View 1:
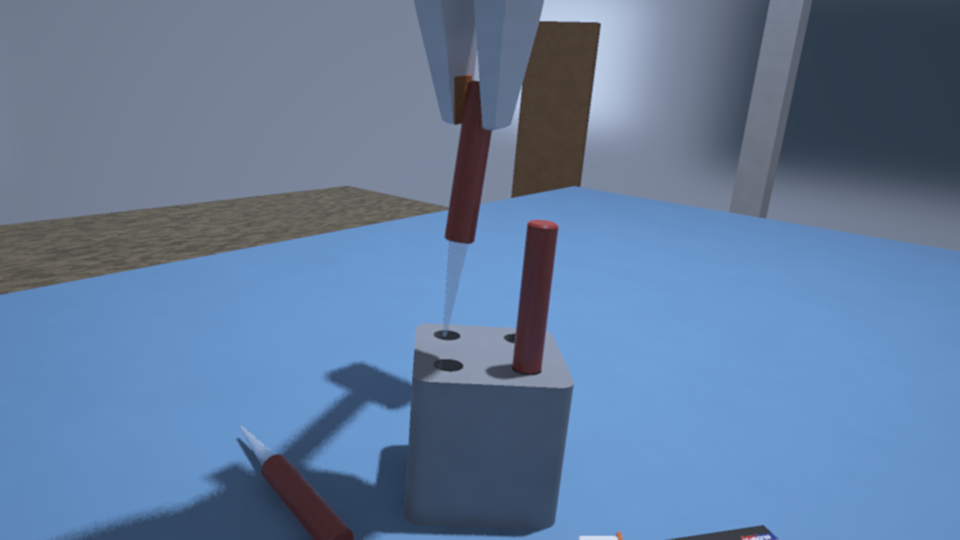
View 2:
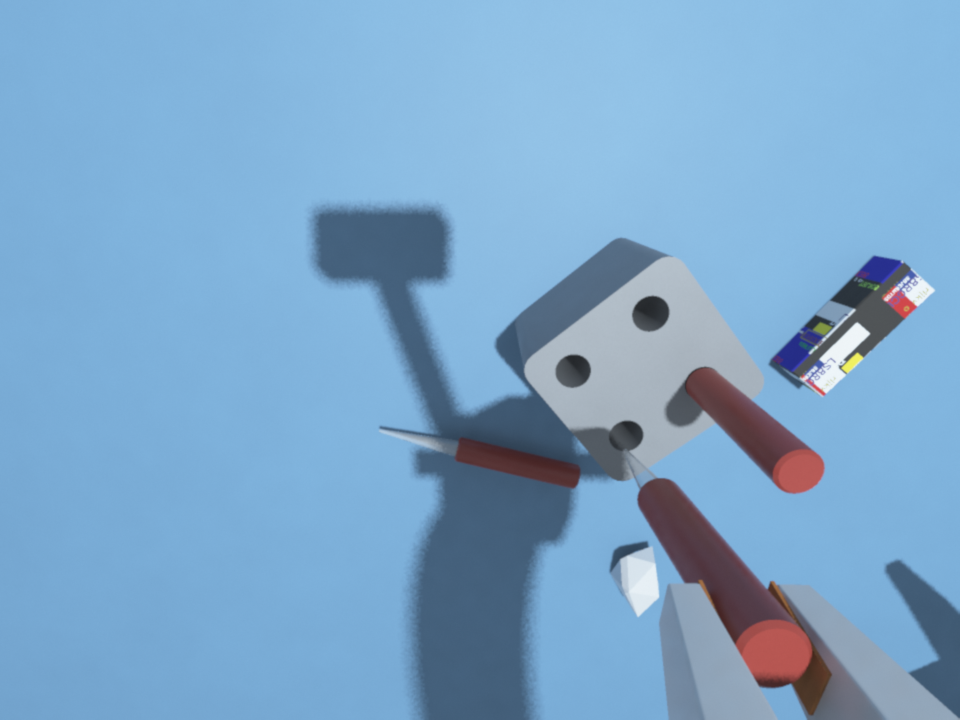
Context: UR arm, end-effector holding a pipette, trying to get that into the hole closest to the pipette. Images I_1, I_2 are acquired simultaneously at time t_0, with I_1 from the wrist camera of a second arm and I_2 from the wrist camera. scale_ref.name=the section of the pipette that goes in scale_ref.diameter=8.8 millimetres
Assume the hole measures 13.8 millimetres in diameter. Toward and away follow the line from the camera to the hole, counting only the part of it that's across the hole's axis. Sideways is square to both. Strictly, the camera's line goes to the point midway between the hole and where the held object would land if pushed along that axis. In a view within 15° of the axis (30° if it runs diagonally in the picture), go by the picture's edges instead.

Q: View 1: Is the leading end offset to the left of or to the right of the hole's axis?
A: Left
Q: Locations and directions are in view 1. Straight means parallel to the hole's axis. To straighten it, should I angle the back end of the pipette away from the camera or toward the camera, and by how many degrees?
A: Toward the camera, 8 degrees
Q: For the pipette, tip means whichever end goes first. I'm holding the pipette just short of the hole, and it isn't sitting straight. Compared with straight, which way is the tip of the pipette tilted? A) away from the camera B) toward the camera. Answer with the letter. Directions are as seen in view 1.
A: B
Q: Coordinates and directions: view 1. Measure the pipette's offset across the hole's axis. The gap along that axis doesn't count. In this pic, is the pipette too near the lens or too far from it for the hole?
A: Too far
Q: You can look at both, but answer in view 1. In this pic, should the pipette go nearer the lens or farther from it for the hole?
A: Nearer
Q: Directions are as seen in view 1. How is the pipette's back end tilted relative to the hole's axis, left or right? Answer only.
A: Right
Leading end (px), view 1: (444, 336)
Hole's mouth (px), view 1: (448, 365)
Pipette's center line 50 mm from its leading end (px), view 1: (461, 226)
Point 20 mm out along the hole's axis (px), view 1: (451, 323)
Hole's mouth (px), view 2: (626, 436)
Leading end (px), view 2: (625, 451)
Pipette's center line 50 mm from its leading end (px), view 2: (666, 507)
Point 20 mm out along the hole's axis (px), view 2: (639, 460)
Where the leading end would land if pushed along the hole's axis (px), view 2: (617, 436)
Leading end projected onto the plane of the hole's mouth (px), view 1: (442, 362)
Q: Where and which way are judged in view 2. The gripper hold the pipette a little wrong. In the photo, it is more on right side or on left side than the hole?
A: Left side
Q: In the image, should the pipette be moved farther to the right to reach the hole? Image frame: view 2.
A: Yes
